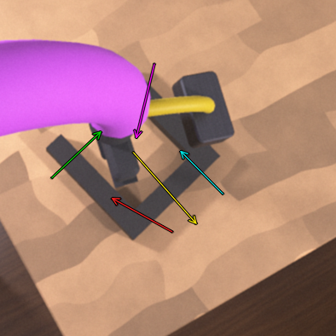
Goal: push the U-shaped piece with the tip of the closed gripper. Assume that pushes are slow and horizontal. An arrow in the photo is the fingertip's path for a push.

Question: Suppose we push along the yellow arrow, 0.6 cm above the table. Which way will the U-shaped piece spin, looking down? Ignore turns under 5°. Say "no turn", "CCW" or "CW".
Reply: no turn
